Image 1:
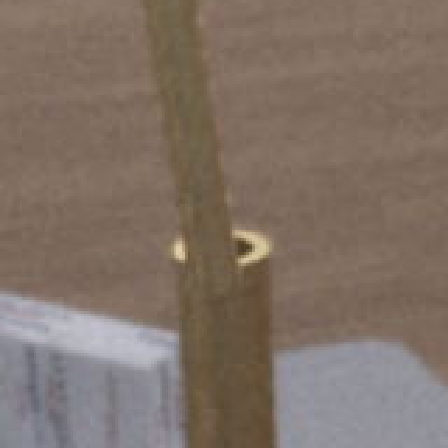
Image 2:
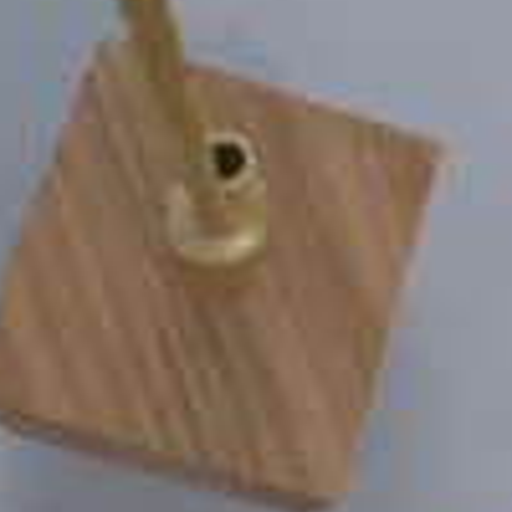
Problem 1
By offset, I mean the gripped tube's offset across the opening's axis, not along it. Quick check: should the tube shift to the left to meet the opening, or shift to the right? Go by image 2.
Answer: It should shift to the right.
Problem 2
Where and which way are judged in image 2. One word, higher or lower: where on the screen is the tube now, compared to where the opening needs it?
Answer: lower
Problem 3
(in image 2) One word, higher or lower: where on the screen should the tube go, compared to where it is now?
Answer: higher
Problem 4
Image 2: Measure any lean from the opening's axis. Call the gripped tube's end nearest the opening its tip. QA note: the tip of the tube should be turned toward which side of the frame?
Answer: Left
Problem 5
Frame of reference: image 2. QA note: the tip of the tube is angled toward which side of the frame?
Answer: Right
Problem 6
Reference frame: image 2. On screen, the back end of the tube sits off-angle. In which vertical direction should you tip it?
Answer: Down
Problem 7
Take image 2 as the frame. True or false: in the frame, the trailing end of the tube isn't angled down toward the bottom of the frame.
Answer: True
